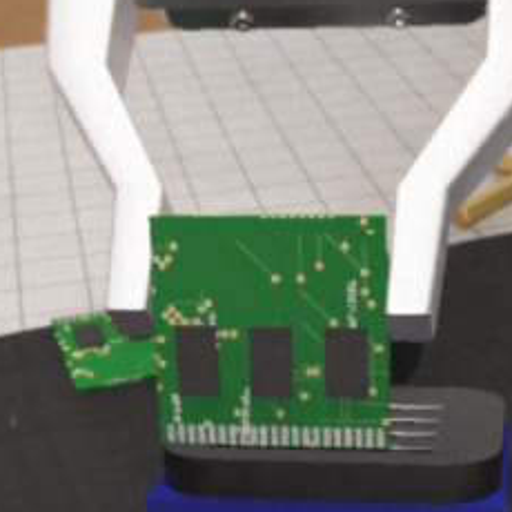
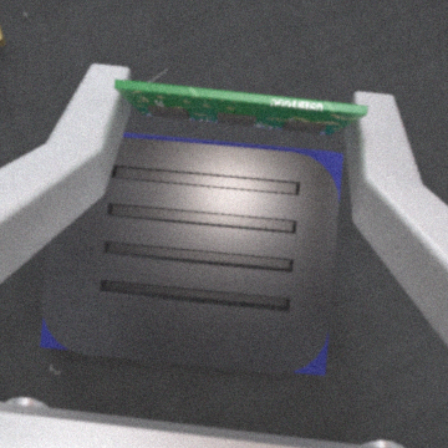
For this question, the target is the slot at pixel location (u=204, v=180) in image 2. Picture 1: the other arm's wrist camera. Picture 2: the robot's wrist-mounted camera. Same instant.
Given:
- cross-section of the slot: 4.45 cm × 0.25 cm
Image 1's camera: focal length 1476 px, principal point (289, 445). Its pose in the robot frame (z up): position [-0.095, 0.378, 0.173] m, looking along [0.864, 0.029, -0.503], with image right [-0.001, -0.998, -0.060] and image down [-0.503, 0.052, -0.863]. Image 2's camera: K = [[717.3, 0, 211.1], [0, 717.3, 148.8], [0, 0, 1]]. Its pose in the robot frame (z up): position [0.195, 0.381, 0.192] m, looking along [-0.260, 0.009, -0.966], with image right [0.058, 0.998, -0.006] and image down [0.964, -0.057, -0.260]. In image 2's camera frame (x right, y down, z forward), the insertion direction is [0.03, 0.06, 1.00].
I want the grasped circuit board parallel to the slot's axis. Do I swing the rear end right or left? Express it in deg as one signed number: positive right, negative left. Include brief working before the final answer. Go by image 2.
Leading end at (236, 121)
30 mm back along its center line: (238, 106)
If it were straight, that would be at (238, 106)
The difference has a component of 0.9 px right
At about 5.25 px/mm, that's 0.9 / 5.25 = 0.2 mm
Its rear end leans asin(0.2 / 30) = 0° that way
Final answer: 0
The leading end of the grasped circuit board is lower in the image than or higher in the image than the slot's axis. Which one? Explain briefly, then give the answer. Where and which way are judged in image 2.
Leading end at (236, 121), slot at (204, 180)
Gap along the axis ≈ 5.0 mm
Pushed straight in, it lands at (236, 123)
Its miss has a component of 56.3 px up in the image
Scale that way ≈ 4.18 px/mm
Offset = 56.3 / 4.18 = 13.5 mm
Final answer: higher
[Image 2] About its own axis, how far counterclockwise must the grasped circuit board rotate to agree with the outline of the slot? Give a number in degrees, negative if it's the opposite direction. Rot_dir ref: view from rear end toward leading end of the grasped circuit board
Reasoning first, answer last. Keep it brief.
Across its leading end, its midline runs from (144, 111) to (329, 131)
Matched to the slot, that would run from (144, 113) to (329, 130)
So it's rolled about 1° clockwise
Final answer: 1
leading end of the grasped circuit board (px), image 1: (274, 445)
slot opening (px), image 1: (318, 447)
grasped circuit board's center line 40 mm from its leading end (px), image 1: (266, 235)
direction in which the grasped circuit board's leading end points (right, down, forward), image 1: [0.03, 0.95, 0.32]
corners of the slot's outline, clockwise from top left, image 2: (112, 166), (298, 183), (297, 193), (111, 176)
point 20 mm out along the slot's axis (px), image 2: (201, 178)
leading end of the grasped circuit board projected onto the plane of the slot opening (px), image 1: (275, 470)
